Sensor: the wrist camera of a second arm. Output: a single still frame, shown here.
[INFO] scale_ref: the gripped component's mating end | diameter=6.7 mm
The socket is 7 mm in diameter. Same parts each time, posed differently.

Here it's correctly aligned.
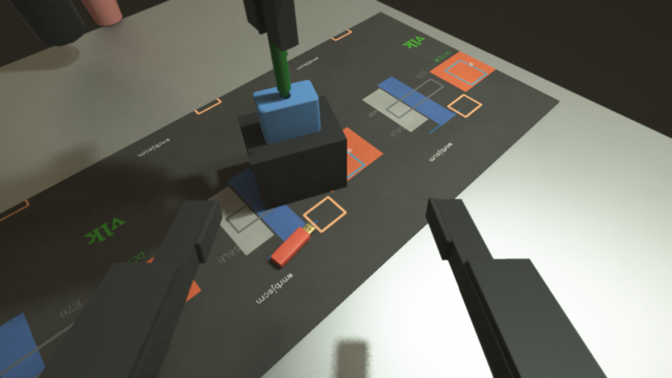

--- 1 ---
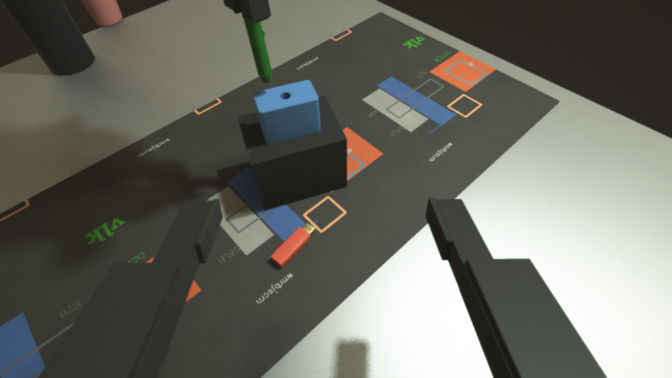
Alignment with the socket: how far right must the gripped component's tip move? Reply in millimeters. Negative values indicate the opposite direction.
9.7
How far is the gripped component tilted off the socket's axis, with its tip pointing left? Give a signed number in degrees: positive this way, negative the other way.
-2
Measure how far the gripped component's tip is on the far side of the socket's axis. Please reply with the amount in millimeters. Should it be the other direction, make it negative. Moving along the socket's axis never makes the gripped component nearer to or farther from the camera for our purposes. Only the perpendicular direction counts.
6.6
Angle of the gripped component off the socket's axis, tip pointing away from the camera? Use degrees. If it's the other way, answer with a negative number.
-9
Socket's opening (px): x=285, y=95

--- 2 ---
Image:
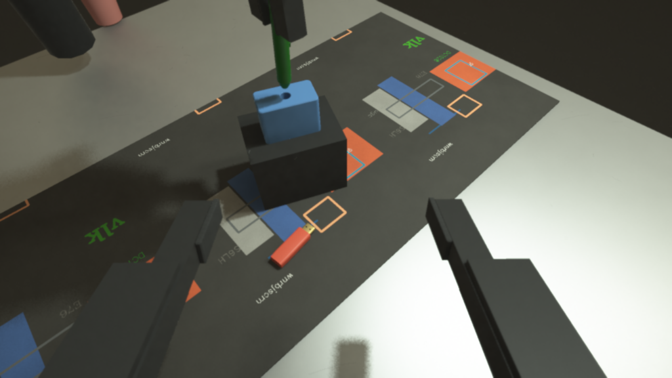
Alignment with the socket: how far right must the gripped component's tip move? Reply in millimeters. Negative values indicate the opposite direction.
-0.7
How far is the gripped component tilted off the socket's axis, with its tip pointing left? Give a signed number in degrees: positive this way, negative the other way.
3
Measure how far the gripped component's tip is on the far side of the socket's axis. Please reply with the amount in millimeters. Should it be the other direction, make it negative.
-1.2
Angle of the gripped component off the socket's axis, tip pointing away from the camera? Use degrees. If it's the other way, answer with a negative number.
4
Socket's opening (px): x=285, y=95

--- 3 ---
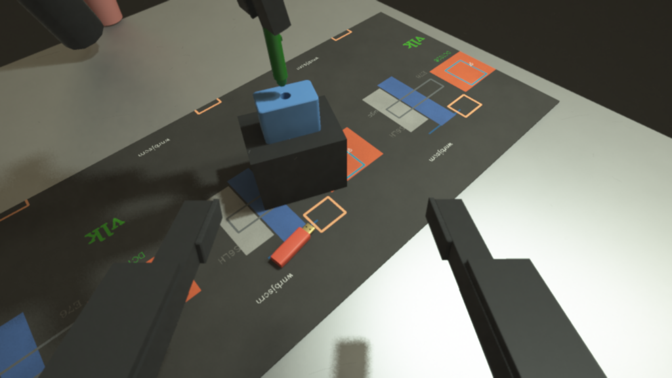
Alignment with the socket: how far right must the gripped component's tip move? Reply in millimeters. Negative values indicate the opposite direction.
0.8
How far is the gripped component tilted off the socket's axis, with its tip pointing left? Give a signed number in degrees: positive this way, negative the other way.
-2
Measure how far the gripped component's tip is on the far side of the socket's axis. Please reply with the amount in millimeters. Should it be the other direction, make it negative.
1.3
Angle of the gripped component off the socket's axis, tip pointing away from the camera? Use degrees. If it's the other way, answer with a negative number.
-4
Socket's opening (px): x=285, y=95

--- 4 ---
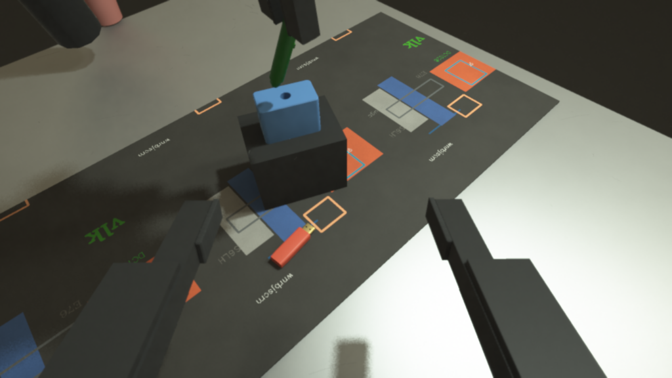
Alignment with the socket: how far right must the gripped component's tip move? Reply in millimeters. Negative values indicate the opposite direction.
5.4
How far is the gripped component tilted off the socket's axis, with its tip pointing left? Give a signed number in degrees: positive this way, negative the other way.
19
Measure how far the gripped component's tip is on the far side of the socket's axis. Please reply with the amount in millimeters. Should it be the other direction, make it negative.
-6.1
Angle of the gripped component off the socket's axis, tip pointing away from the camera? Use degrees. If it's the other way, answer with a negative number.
7
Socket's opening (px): x=285, y=95

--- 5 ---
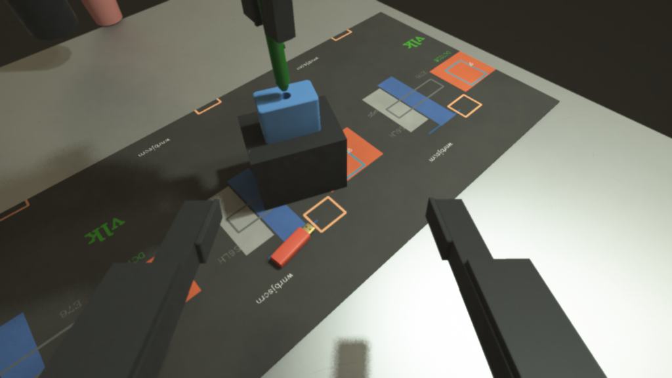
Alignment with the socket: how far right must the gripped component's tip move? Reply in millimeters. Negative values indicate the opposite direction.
0.1
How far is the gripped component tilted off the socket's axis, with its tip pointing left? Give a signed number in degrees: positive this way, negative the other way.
-2
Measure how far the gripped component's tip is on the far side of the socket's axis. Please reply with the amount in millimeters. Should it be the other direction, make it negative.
0.0
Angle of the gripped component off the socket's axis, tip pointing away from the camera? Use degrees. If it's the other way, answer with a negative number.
1
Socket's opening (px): x=285, y=95

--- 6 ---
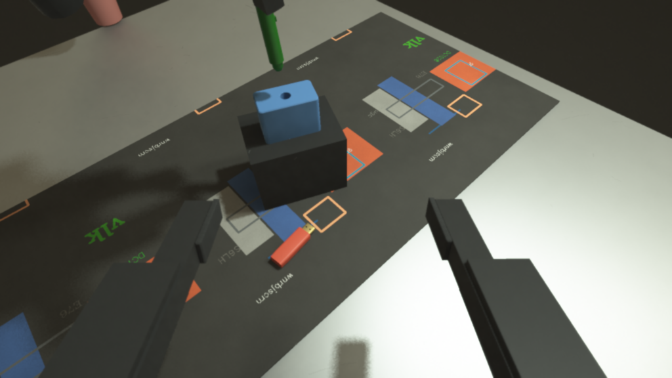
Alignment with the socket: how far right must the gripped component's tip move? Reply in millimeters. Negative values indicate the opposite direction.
1.4
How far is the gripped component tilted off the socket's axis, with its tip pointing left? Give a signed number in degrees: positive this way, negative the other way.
-3
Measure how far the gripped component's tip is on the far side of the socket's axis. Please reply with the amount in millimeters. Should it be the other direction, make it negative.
2.3
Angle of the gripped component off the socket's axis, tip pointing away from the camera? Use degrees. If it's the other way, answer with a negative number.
-7
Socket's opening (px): x=285, y=95

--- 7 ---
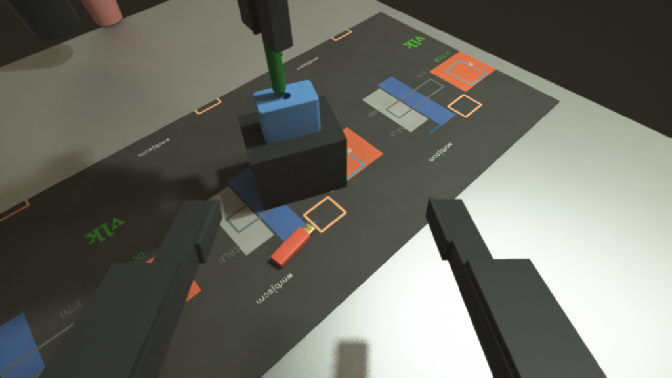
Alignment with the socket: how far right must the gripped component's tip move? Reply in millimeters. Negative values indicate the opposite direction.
3.0
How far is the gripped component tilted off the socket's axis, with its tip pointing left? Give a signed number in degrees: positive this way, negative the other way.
0
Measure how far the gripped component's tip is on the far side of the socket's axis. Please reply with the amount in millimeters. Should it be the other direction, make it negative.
1.1
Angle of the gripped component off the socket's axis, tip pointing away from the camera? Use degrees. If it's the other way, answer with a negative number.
2
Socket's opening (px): x=285, y=95
